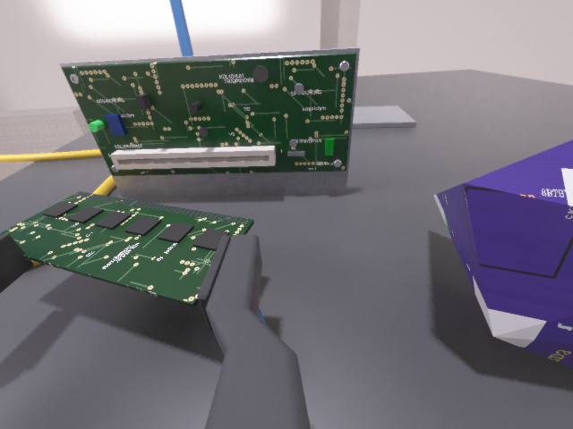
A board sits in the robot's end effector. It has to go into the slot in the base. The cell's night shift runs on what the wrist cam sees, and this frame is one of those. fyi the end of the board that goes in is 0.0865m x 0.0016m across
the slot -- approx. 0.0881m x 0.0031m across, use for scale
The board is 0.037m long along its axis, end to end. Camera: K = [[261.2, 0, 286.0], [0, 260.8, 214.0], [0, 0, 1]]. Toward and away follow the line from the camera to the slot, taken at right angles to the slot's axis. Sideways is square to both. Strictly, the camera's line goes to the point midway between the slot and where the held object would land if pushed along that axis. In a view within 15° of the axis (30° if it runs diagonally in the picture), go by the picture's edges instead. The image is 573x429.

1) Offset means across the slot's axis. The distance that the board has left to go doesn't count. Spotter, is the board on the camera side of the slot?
Yes
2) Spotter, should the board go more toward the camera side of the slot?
No
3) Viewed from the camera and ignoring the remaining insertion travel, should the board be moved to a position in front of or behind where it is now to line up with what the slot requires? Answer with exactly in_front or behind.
behind
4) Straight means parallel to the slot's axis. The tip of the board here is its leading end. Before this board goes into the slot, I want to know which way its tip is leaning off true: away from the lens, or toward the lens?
Toward the lens
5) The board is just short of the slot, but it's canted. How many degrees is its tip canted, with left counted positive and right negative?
-10.1°
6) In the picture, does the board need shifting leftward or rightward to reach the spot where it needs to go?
It needs shifting leftward.
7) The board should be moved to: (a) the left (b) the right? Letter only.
a
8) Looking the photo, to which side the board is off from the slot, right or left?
Right
